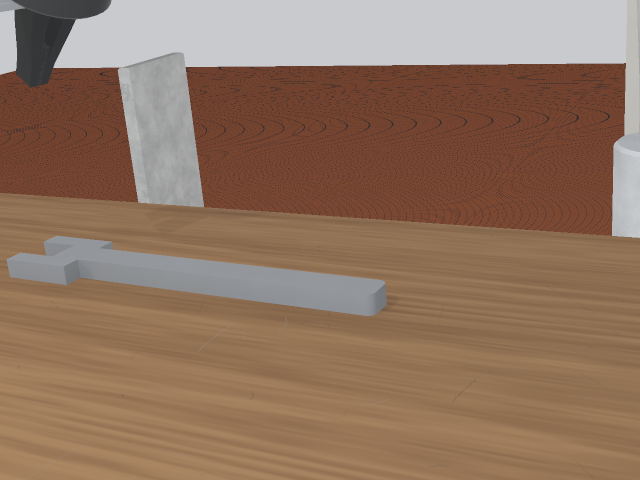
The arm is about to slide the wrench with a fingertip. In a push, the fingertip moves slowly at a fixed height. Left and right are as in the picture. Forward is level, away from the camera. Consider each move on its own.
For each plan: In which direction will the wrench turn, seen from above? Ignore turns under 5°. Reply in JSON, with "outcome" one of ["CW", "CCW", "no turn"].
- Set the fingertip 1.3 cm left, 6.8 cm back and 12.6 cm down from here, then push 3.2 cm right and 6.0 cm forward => {"outcome": "CW"}
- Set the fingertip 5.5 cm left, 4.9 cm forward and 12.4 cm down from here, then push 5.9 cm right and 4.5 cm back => {"outcome": "no turn"}
